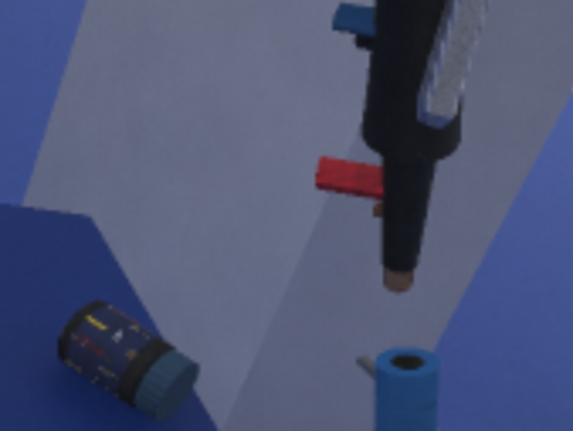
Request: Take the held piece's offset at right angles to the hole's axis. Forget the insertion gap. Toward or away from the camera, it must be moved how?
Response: Toward the camera
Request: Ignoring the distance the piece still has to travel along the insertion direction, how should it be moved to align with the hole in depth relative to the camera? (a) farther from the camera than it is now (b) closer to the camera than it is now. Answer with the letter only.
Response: b
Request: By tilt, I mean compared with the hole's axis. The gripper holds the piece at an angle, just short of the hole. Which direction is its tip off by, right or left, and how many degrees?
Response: Left, 3 degrees
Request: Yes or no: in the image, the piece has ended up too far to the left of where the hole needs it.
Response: Yes
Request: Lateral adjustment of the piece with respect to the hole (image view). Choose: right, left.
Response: Right
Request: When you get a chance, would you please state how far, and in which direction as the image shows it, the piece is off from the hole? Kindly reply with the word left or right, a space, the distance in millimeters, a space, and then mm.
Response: left 2.2 mm
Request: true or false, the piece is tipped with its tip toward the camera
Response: false
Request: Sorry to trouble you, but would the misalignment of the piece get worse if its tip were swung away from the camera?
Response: Yes
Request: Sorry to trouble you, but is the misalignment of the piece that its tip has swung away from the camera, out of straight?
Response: Yes
